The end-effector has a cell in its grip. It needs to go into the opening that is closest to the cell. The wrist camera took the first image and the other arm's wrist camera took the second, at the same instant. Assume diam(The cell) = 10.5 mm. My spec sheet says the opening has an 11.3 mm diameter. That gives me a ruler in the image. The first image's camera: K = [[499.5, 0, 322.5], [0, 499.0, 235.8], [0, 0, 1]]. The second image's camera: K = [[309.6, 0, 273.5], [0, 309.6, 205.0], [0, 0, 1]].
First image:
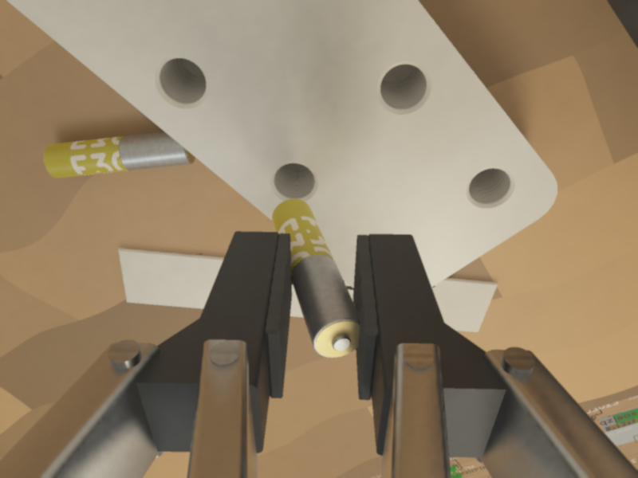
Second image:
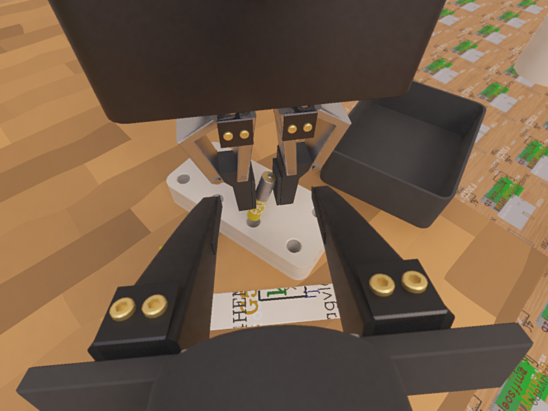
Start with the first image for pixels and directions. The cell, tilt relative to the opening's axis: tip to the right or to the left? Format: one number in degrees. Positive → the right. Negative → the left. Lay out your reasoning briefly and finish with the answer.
Tip at (291, 215)
30 mm back along its center line: (321, 291)
If it were straight, that would be at (282, 293)
The difference has a component of 38.2 px to the right
At about 4.76 px/mm, that's 38.2 / 4.76 = 8.0 mm
Its back end leans asin(8.0 / 30) = 15° that way, so its tip points to the left
=> -15

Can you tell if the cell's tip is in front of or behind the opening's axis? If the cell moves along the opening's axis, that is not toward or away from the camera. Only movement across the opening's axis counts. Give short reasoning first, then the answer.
The first image: tip at (291, 215), opening at (294, 183)
The second image: tip at (253, 215), opening at (253, 220)
Let g be the gap along the axis, d the offset away from the first image's camera, and s the offset to the right in the first image
s ≈ 0.3 mm
In the first image it looks 8.4 mm out along the axis: 0.49 g + 0.87 d = 8.4
In the second image it looks 4.1 mm out along the axis: 0.55 g - 0.84 d - 0.01 s = 4.1
Solving: g = 11.9 mm, d = 2.9 mm
=> Behind

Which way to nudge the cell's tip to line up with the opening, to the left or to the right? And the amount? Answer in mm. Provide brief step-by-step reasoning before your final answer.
Tip at (291, 215), opening at (294, 183)
Gap along the axis ≈ 11.9 mm
Pushed straight in, it lands at (294, 192)
Its miss has a component of 1.2 px to the right
Scale that way ≈ 3.64 px/mm
Offset = 1.2 / 3.64 = 0.3 mm
=> Left, 0.3 mm
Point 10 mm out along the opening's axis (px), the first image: (291, 202)
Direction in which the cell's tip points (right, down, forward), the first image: [-0.26, -0.57, 0.78]
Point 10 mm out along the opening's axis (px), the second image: (253, 213)
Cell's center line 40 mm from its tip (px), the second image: (267, 180)
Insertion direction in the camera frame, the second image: [-0.02, 0.59, 0.81]
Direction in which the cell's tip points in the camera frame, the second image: [-0.29, 0.60, 0.75]
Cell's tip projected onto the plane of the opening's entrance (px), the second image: (253, 223)
